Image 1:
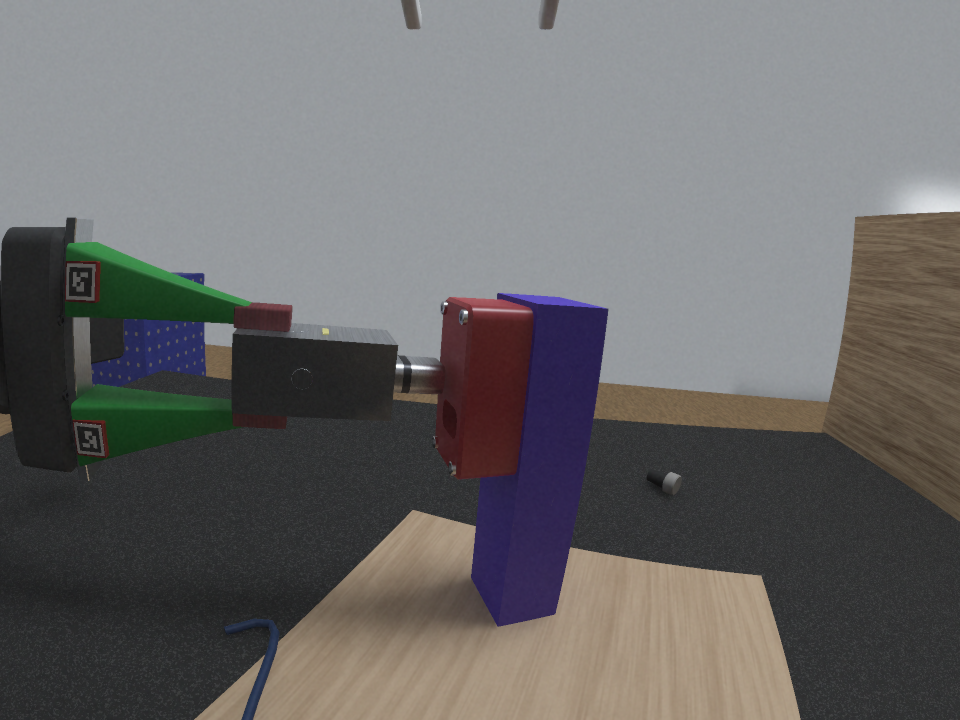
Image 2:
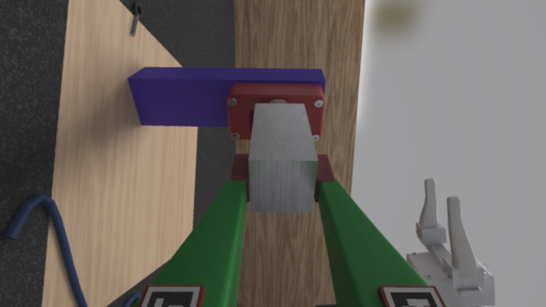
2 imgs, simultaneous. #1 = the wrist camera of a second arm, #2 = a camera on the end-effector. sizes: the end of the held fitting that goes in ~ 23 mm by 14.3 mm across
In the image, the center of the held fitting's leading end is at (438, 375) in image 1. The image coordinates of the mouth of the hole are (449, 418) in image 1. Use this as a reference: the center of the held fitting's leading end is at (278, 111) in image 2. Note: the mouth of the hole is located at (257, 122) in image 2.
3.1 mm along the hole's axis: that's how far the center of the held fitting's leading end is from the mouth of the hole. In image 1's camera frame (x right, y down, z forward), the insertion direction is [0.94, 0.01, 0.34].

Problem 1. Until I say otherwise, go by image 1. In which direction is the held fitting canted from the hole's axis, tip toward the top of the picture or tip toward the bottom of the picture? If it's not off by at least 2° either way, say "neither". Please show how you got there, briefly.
Tip at (438, 375)
50 mm back along its center line: (334, 369)
If it were straight, that would be at (333, 375)
The difference has a component of 6.0 px toward the top of the picture
At about 2.19 px/mm, that's 6.0 / 2.19 = 2.7 mm
Its tail end leans asin(2.7 / 50) = 3° that way, so its tip points toward the bottom of the picture
So: Down

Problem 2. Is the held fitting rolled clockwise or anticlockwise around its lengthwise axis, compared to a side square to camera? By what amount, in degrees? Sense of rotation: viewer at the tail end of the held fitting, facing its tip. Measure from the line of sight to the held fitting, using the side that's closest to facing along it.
15° clockwise

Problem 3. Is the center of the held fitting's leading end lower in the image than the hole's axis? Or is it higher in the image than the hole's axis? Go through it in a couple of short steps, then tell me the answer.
Tip at (438, 375), hole at (449, 418)
Gap along the axis ≈ 3.1 mm
Pushed straight in, it lands at (445, 375)
Its miss has a component of 43.0 px toward the top of the picture
Scale that way ≈ 2.11 px/mm
Offset = 43.0 / 2.11 = 20.4 mm
So: Higher

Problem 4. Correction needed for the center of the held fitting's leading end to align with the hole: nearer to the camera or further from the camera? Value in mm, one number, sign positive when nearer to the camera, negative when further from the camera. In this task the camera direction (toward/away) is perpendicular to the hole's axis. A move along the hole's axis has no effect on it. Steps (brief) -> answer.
Image 1: tip at (438, 375), hole at (449, 418)
Image 2: tip at (278, 111), hole at (257, 122)
Let g be the gap along the axis, d the offset away from image 1's camera, and s the offset downward in image 1
s ≈ -20.4 mm
In image 1 it looks 4.4 mm out along the axis: 0.96 g + 0.28 d + 0.01 s = 4.4
In image 2 it looks -12.3 mm out along the axis: 0.47 g - 0.76 d + 0.45 s = -12.3
Solving: g = 3.0 mm, d = 6.0 mm
So: 6.0

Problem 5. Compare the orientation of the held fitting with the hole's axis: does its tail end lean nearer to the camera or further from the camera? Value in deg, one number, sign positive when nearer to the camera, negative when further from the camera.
1

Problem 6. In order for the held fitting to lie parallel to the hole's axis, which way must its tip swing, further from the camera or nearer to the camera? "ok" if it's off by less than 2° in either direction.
ok
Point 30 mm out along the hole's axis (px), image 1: (385, 420)
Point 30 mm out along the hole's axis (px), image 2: (253, 140)
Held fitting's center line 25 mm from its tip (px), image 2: (279, 126)
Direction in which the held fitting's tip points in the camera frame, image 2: [0.00, -0.55, 0.84]
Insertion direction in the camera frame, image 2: [0.05, -0.55, 0.83]
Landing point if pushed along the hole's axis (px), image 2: (278, 110)
